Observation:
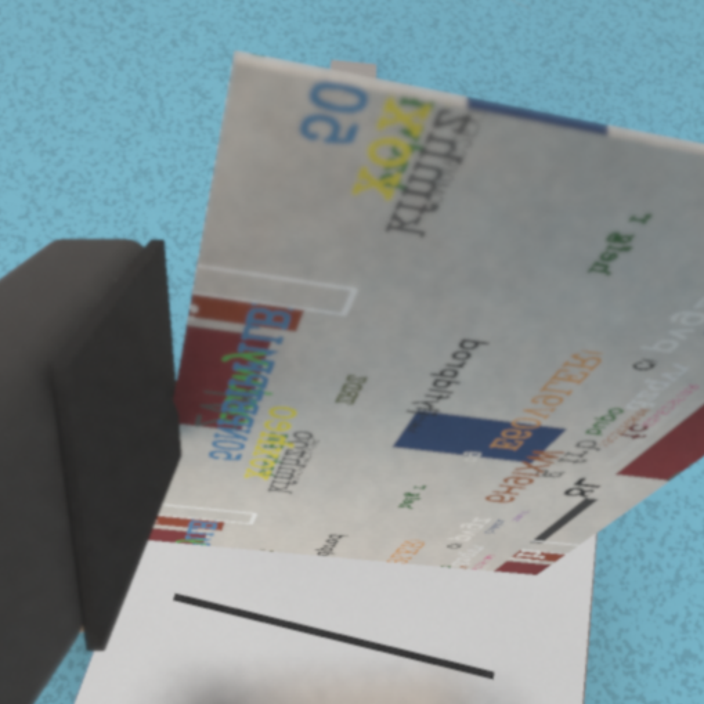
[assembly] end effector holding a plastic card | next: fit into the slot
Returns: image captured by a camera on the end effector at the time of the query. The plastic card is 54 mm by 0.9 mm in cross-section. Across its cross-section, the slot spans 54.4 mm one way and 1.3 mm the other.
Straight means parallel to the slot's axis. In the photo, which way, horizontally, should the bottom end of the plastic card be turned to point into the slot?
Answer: Right

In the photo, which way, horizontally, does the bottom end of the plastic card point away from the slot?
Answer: Left

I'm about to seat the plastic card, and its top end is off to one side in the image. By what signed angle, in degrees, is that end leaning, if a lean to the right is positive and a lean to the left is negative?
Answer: 9°

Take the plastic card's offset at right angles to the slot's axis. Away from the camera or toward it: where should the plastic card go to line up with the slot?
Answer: Toward it

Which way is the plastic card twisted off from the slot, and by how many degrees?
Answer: Counterclockwise, 12°
